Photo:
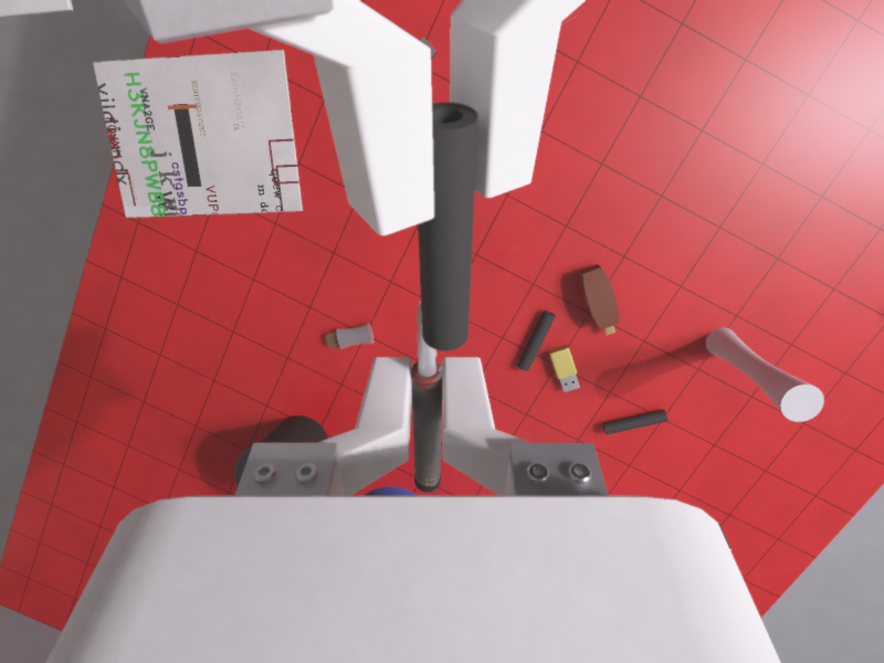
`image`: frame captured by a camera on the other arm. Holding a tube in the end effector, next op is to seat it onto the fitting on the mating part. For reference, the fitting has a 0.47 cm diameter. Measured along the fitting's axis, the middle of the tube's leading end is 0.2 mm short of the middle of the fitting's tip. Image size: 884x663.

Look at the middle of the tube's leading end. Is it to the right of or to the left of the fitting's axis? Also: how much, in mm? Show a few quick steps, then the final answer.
Leading end at [445, 335], fitting at [426, 304]
Gap along the axis ≈ 0.2 mm
Pushed straight on, it lands at [445, 336]
Its miss has a component of 18.9 px to the right
Scale that way ≈ 4.75 px/mm
Offset = 18.9 / 4.75 = 4.0 mm
Answer: 4.0 mm right

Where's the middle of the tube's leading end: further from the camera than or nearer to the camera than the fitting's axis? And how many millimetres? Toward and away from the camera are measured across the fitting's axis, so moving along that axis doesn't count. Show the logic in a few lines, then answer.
Leading end at [445, 335], fitting at [426, 304]
Gap along the axis ≈ 0.2 mm
Pushed straight on, it lands at [445, 336]
Its miss has a component of 31.0 px nearer to the camera
Scale that way ≈ 3.3 px/mm
Offset = 31.0 / 3.3 = 9.4 mm
Answer: 9.4 mm nearer

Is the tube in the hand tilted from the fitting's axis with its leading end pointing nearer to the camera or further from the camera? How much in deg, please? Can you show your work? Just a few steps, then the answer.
Leading end at [445, 335]
30 mm back along its center line: [445, 207]
If it were straight, that would be at [449, 208]
The difference has a component of 0.0 px further from the camera
At about 3.33 px/mm, that's 0.0 / 3.33 = 0.0 mm
Its back end leans asin(0.0 / 30) = 0° that way
Answer: 0°
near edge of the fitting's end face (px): [426, 310]
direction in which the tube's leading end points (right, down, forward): [0.00, 0.70, 0.71]
